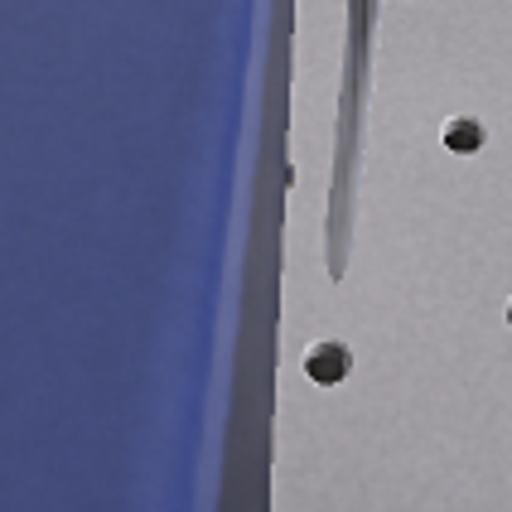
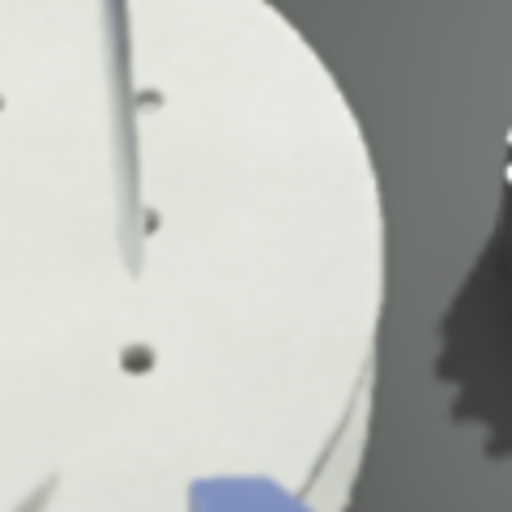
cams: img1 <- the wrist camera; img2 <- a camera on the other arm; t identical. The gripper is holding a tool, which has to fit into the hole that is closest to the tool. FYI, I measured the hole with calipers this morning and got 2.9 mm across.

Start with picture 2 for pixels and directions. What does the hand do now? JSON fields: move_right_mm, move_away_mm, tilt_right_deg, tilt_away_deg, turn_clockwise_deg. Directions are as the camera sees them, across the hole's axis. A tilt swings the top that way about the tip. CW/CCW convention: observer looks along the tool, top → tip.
{"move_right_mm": -0.3, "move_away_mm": 0.1, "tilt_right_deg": 0, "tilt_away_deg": 0, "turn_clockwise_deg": 0}
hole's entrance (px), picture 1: (326, 361)
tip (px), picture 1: (335, 281)
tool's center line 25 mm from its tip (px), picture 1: (362, 36)
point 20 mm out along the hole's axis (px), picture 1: (345, 183)
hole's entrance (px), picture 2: (137, 358)
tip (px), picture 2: (135, 280)
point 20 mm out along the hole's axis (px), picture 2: (123, 189)
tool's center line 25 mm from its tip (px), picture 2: (115, 34)
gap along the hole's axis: 9.9 mm
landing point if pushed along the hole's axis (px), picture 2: (141, 359)
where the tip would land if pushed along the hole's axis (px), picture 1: (326, 366)

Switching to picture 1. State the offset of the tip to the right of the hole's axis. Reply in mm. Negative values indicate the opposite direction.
0.0
